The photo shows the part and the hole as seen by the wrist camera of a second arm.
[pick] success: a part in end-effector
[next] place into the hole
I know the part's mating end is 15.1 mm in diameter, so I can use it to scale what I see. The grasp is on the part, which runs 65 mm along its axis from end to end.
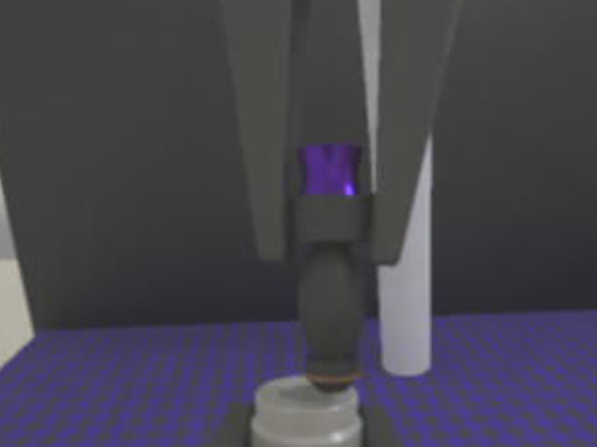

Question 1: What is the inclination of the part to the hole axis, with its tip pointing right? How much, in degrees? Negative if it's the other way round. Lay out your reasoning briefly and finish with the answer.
Tip at (332, 389)
50 mm back along its center line: (330, 208)
If it were straight, that would be at (334, 207)
The difference has a component of 3.4 px left
At about 3.78 px/mm, that's 3.4 / 3.78 = 0.9 mm
Its back end leans asin(0.9 / 50) = 1° that way, so its tip points right
So: 1
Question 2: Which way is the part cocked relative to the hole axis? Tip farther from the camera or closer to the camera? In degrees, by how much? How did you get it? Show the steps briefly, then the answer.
If it were straight, the part would be seen about 70° from end-on
It's seen about 75° from end-on
Its back end leans 75 - 70 = 5° farther from the camera, so its tip points closer to the camera
So: 5 deg closer
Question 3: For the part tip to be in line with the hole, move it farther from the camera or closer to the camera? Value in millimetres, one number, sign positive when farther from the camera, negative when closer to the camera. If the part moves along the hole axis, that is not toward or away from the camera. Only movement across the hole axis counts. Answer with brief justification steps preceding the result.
Tip at (332, 389), hole at (306, 391)
Gap along the axis ≈ 3.1 mm
Pushed straight in, it lands at (332, 400)
Its miss has a component of 8.3 px closer to the camera
Scale that way ≈ 1.24 px/mm
Offset = 8.3 / 1.24 = 6.7 mm
So: 6.7
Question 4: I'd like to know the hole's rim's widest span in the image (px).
52
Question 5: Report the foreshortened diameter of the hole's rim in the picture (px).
18
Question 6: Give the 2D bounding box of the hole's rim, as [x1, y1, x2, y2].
[280, 383, 332, 401]
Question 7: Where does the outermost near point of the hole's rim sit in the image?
(305, 401)
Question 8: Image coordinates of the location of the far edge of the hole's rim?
(307, 383)
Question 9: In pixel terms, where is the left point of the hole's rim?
(280, 391)
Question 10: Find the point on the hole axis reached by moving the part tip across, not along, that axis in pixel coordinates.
(306, 381)
